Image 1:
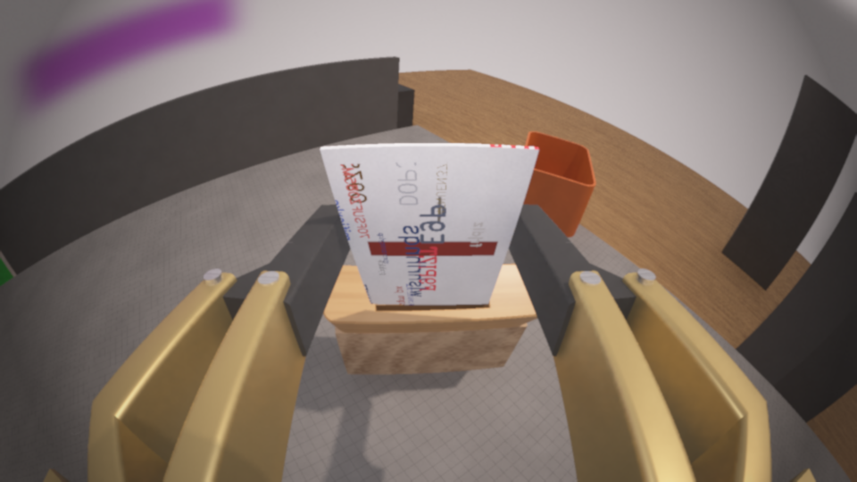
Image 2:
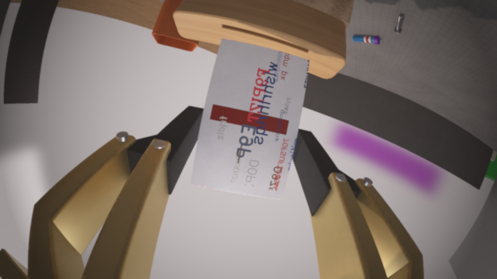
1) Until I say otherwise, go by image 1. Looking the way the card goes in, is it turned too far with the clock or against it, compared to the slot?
With it

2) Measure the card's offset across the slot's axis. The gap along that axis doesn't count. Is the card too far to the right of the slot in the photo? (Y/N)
N

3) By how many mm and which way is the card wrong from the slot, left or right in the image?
3.1 mm left

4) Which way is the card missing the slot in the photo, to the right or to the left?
It's missing it to the left.

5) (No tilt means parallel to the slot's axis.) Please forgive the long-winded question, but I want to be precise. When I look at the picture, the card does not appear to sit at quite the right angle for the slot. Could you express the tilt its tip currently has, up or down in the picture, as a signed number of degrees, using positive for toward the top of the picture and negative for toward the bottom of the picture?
-13°

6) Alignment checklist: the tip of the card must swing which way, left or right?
left
